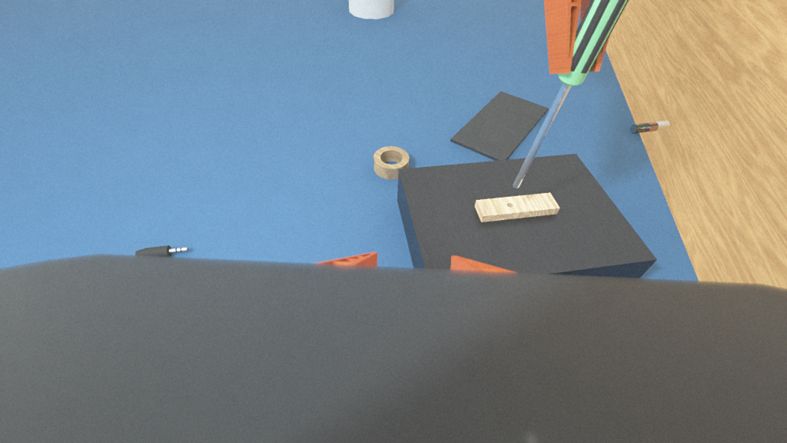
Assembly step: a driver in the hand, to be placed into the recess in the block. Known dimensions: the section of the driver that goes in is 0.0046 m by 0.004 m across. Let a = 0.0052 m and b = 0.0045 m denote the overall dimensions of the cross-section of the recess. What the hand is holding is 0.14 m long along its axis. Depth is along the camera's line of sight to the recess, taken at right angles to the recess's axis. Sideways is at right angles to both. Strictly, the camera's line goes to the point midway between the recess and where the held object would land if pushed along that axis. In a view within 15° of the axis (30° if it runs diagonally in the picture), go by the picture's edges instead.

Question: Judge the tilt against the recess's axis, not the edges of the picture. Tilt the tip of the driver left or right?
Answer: Right
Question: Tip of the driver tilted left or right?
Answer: Left
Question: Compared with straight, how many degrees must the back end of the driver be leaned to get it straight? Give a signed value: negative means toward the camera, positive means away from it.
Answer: +5°
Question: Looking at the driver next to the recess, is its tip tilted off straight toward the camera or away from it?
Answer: Its tip is tilted off away from the camera.
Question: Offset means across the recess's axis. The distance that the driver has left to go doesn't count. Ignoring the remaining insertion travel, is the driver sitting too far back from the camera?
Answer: No.
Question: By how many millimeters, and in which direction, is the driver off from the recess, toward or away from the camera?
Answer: 7.6 mm toward the camera
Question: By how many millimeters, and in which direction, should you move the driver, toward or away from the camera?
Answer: 7.6 mm away from the camera
